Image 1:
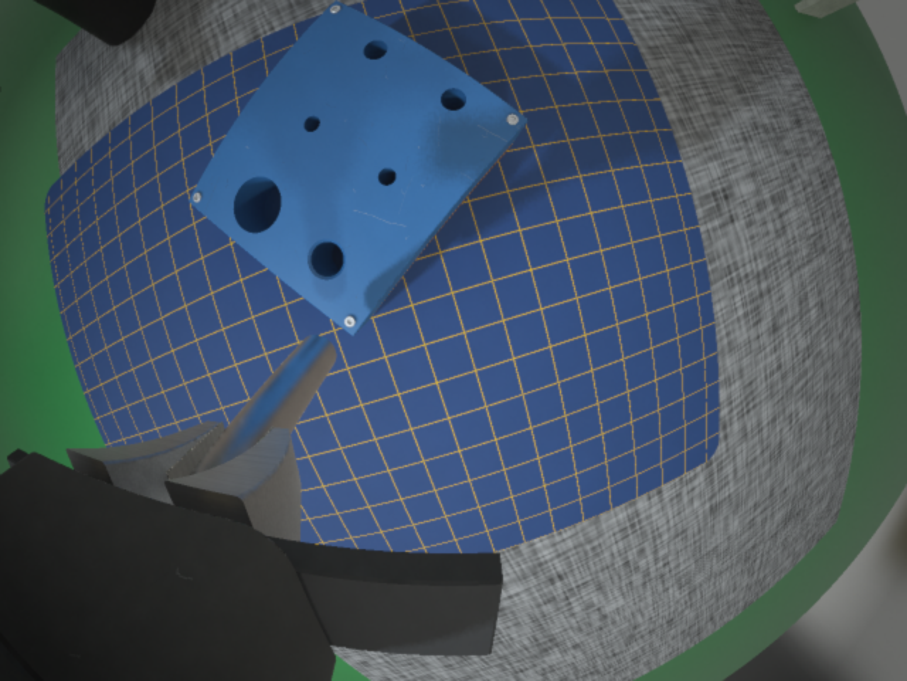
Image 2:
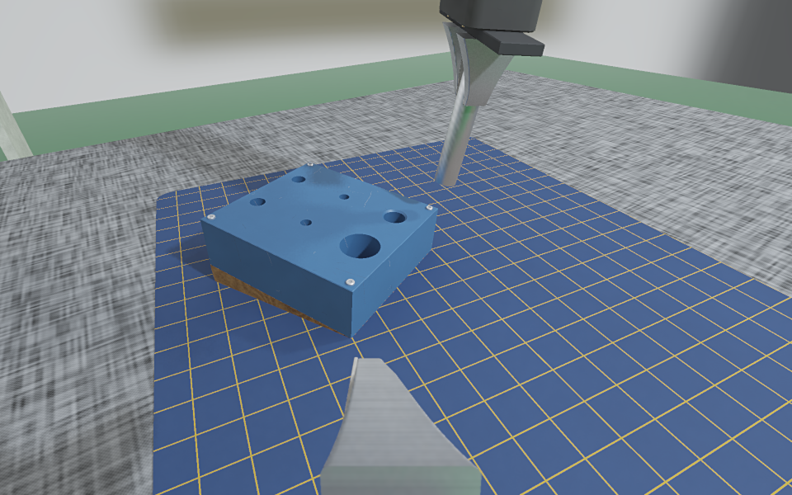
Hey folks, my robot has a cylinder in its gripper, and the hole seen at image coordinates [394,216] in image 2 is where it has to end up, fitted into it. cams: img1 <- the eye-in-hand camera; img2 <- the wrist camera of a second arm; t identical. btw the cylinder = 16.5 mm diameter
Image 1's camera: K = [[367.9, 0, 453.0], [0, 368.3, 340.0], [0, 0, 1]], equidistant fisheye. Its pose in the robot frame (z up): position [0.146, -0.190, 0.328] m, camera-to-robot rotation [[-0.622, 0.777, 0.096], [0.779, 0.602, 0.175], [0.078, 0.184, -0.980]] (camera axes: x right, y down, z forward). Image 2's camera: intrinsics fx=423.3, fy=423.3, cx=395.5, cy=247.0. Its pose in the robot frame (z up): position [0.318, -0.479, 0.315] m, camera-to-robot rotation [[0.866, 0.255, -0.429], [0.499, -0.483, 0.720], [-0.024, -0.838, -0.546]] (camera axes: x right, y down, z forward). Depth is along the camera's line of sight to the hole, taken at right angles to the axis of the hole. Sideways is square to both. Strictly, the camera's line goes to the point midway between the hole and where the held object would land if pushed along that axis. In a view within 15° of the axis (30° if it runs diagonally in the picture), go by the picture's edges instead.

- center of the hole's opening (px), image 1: (326, 259)
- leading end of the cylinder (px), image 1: (317, 353)
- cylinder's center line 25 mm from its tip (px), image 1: (295, 381)
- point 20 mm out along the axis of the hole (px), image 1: (310, 262)
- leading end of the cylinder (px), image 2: (444, 181)
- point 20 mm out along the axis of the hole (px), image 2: (396, 193)
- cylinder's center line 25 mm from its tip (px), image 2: (453, 150)
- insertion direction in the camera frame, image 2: [-0.08, 0.80, 0.59]
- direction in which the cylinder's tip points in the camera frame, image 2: [-0.19, 0.80, 0.57]
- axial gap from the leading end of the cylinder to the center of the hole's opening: 29 mm
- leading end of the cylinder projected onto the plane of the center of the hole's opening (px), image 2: (439, 213)
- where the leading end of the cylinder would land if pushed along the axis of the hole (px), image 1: (337, 334)

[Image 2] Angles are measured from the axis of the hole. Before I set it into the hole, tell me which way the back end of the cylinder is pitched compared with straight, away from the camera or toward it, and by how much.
Away from the camera by 1.8°

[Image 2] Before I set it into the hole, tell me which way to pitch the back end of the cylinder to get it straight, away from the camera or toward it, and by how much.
Toward the camera by 1.8°

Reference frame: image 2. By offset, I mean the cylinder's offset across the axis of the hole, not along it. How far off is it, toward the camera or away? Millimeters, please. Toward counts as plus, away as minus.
-13 mm

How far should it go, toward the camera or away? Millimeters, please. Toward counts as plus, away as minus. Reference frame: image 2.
+13 mm

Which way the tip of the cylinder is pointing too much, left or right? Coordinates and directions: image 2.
It points too much to the left.

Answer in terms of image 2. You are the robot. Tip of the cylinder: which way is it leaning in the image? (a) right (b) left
b

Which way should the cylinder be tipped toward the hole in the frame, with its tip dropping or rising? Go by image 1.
dropping

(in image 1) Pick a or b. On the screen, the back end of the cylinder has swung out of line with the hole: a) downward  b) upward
a
